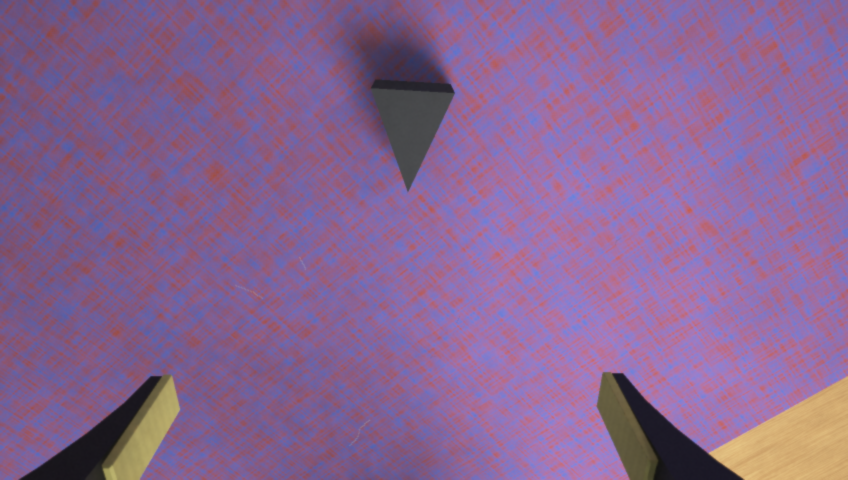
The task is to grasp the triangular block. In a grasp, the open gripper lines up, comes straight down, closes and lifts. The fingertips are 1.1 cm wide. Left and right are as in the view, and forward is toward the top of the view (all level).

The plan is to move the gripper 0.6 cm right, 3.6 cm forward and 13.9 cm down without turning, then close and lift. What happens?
It's held firmly, and lifts cleanly.
